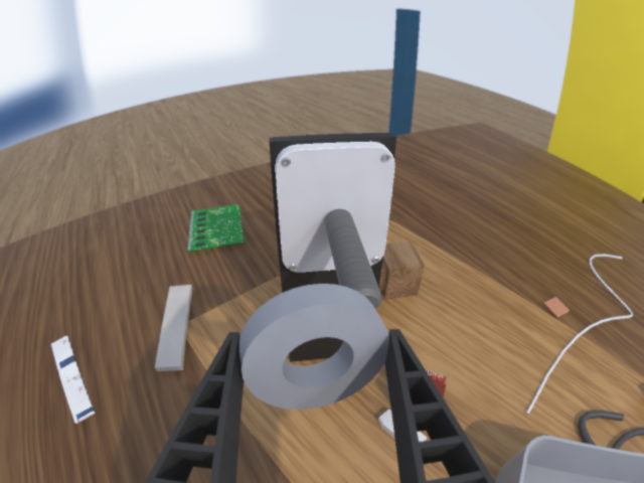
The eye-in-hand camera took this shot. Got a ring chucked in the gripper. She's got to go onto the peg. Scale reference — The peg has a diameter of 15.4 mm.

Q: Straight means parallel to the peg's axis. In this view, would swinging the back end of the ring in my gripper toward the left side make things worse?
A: No

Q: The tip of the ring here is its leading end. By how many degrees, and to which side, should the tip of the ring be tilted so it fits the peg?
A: 8° to the right

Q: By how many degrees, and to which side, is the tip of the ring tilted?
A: 8° to the left

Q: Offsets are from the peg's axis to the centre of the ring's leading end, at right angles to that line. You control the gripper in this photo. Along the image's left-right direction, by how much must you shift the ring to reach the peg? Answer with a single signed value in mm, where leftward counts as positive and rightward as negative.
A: -21.4 mm

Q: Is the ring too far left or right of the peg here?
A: left

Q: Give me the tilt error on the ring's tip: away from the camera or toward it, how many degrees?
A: Away from the camera, 6°

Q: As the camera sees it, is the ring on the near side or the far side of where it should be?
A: the near side
